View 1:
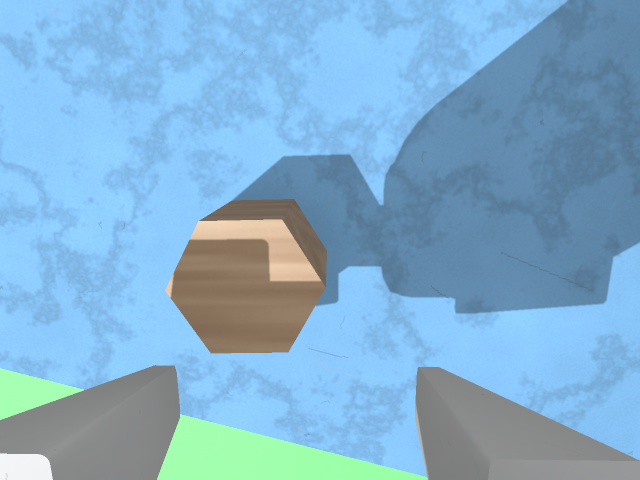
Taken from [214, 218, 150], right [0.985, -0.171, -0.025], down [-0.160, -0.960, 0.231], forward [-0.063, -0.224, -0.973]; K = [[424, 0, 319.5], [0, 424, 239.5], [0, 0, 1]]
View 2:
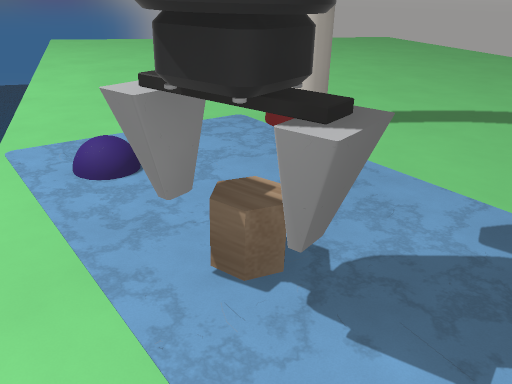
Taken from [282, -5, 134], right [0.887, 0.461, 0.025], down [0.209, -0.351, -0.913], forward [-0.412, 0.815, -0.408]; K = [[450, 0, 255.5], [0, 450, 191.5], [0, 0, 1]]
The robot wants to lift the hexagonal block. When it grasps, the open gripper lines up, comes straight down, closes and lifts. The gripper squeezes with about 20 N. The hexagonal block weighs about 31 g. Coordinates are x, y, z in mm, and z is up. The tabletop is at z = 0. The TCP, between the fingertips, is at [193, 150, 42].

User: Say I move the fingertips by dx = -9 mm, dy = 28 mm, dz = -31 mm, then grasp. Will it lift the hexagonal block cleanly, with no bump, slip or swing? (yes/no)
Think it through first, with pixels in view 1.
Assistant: Open fingertips: [166, 271] and [363, 271]
Their height above the table: 10 mm
Way in: clear.
The fingers overlap it by 29 mm from their tips.
Width at the pads: 44 mm
Once gripped, the pads press on it head-on.
Weight: about 31 g
Center of mass: [257, 268], 4 mm horizontally from the middle of where it's gripped
The pads can hold that.
Answer: yes

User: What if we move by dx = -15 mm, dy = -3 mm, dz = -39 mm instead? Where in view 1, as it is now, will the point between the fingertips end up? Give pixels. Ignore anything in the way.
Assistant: [265, 345]

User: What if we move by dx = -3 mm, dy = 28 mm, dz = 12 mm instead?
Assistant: [258, 321]

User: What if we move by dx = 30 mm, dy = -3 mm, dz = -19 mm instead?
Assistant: [393, 353]

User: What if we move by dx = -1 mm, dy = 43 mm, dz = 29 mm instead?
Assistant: [241, 288]
